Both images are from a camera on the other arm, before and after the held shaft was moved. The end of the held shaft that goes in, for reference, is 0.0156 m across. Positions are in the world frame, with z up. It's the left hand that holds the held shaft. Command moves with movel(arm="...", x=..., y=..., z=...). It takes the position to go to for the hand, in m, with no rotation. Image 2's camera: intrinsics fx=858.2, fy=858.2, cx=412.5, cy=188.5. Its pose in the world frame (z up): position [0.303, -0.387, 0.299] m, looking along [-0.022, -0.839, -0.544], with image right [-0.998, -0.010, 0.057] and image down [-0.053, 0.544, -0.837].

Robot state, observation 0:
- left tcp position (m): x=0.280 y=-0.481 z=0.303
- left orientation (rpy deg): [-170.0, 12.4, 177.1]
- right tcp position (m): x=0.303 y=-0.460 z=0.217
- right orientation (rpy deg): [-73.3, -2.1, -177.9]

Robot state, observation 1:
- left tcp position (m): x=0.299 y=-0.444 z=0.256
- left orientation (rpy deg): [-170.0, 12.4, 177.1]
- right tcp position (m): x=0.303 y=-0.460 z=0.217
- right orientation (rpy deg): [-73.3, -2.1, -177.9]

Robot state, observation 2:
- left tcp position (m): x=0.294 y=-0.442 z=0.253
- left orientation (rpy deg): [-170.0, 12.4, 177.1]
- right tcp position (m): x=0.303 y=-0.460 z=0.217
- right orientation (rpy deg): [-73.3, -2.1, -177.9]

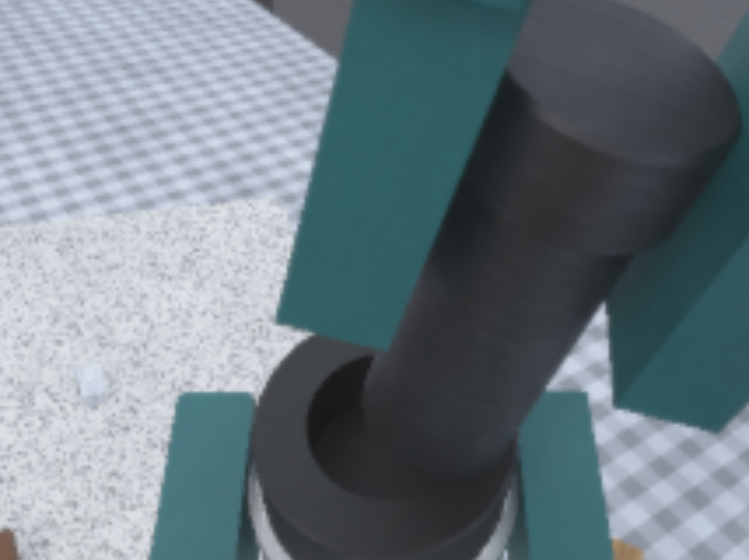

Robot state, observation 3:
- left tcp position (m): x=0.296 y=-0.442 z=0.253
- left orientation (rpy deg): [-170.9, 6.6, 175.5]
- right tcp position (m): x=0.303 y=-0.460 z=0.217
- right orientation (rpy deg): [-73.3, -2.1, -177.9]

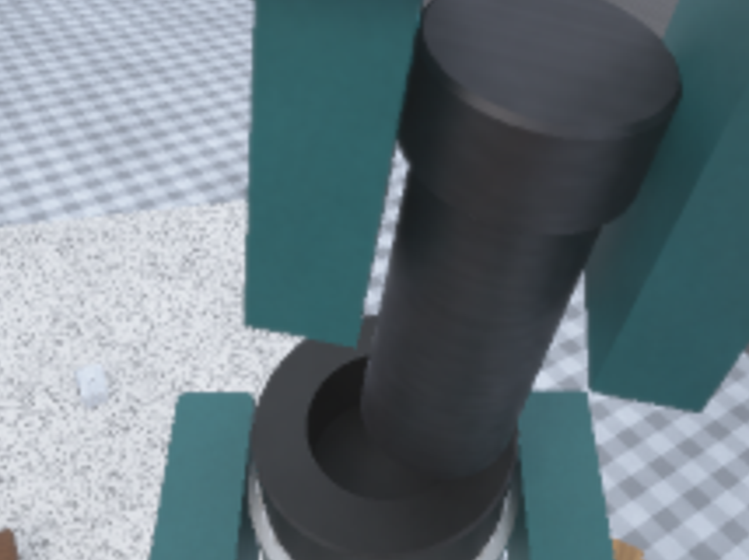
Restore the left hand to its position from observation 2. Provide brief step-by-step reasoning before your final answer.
Now at x=0.296 y=-0.442 z=0.253
Move by x=-0.002 y=0.000 z=0.000
x: 0.296 - 0.002 = 0.294
y: -0.442 + 0.000 = -0.442
z: 0.253 + 0.000 = 0.253
So: movel(arm="left", x=0.294, y=-0.442, z=0.253)

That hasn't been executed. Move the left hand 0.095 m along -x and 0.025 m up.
movel(arm="left", x=0.201, y=-0.442, z=0.278)
